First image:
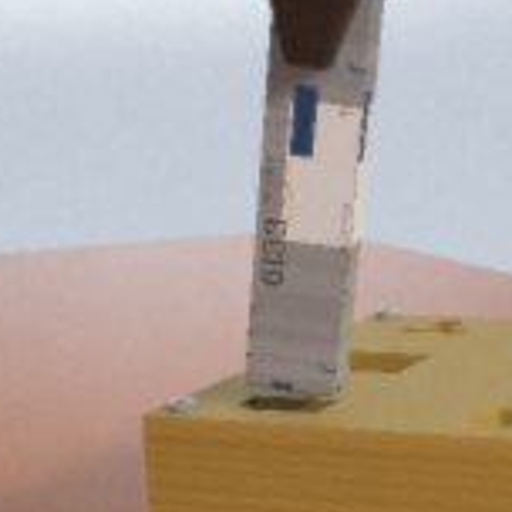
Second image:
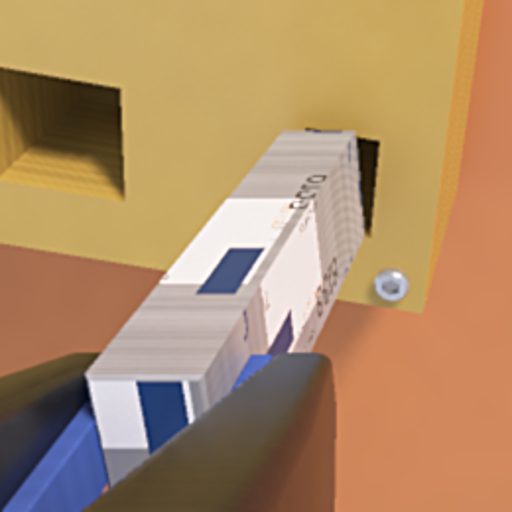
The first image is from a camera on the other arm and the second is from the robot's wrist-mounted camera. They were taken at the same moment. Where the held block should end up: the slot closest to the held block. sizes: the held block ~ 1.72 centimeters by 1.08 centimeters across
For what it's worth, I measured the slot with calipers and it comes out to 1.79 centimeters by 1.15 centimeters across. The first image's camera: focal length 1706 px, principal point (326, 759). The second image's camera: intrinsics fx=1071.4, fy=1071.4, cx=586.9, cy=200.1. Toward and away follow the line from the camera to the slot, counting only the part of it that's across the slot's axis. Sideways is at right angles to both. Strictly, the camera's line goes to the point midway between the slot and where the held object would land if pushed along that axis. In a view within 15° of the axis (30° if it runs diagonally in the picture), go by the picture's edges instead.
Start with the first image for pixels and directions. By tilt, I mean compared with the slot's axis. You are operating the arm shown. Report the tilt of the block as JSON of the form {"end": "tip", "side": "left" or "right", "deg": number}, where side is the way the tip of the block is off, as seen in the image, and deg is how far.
{"end": "tip", "side": "left", "deg": 7}
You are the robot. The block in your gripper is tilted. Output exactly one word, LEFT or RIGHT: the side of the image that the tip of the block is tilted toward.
LEFT
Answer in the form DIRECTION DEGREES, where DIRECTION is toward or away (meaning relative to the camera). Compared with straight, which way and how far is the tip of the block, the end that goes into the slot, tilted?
away 4
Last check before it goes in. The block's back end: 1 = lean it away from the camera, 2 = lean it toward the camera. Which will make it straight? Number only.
1
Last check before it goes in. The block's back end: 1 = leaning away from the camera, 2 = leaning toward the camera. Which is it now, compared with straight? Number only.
2
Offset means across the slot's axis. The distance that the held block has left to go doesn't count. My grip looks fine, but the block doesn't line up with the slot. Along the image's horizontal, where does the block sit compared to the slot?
To the right of it.
